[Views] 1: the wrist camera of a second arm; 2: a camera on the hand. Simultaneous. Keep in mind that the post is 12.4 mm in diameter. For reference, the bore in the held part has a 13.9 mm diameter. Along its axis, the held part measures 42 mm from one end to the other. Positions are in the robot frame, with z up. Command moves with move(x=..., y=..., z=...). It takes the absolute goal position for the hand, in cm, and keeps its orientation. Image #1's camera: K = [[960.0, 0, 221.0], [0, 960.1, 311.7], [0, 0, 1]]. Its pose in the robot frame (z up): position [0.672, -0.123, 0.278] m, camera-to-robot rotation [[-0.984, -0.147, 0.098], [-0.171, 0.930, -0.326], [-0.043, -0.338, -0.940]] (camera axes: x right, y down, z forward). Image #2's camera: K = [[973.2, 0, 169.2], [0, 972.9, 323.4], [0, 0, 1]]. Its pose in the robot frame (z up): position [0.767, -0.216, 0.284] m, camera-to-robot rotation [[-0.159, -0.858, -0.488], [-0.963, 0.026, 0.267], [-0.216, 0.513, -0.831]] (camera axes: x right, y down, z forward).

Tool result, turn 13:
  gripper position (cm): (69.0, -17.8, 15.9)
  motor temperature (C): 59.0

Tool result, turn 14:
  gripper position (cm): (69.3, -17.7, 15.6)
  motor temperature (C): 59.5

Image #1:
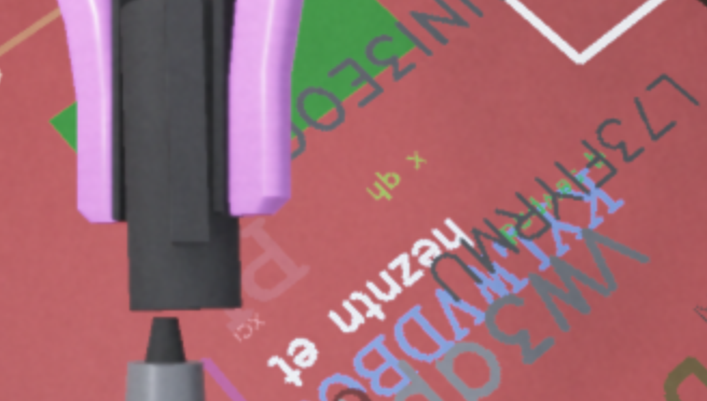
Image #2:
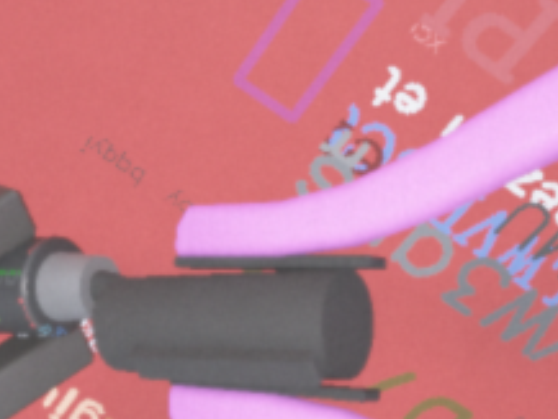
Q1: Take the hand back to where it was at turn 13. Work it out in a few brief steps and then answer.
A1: Now at (69.3, -17.7, 15.6)
Move by (-0.3, -0.1, 0.3)
x: 69.3 - 0.3 = 69.0
y: -17.7 - 0.1 = -17.8
z: 15.6 + 0.3 = 15.9
Final answer: move(x=69.0, y=-17.8, z=15.9)
